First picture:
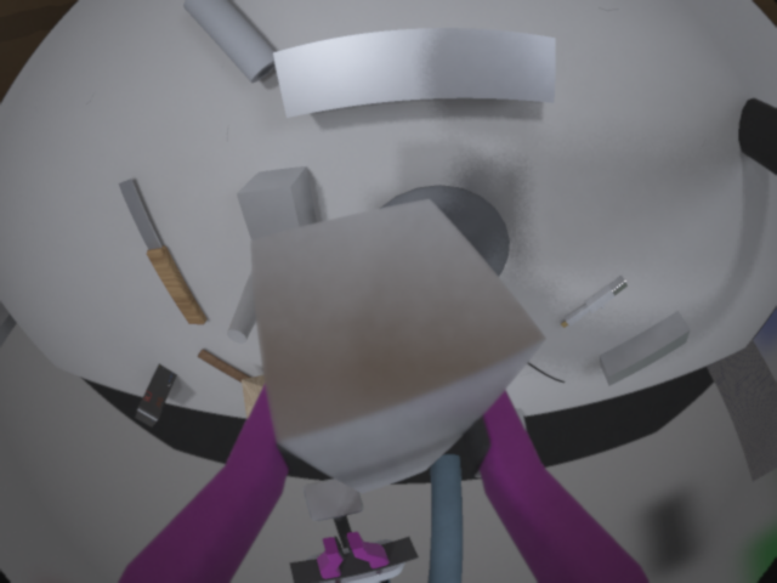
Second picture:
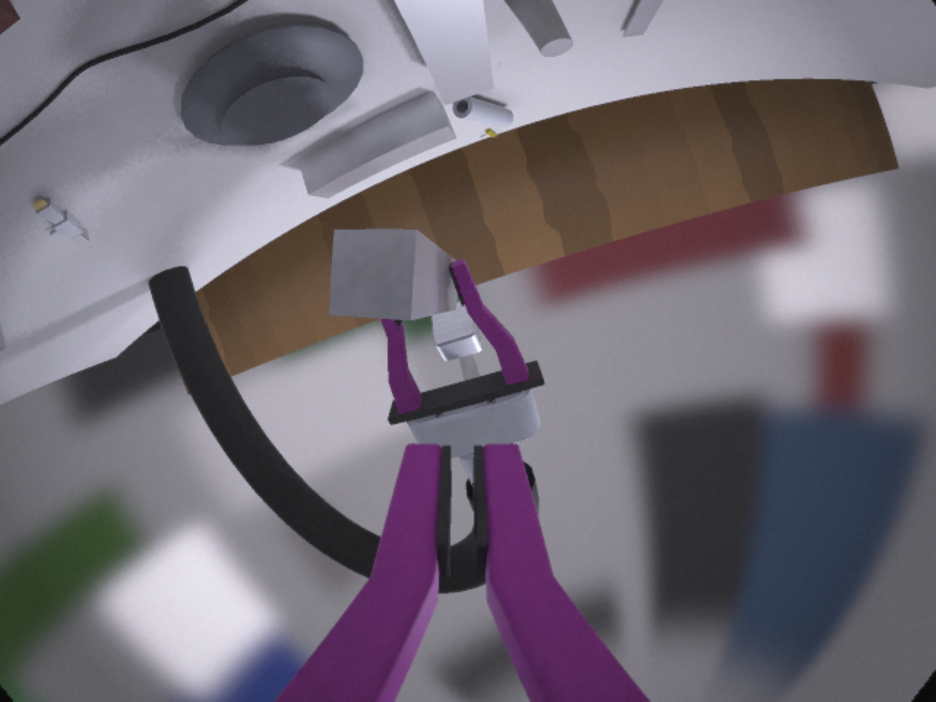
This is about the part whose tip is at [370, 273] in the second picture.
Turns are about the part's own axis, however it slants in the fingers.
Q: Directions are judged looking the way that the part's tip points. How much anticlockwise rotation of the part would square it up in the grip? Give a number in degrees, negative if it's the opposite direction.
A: -20.9
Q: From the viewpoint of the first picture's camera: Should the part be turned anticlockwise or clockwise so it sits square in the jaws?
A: Clockwise
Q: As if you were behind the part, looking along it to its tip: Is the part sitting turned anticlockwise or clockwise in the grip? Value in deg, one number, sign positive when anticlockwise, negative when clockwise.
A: 20.9
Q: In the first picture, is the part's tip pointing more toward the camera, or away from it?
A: Away
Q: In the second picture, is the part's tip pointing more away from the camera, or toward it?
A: Toward
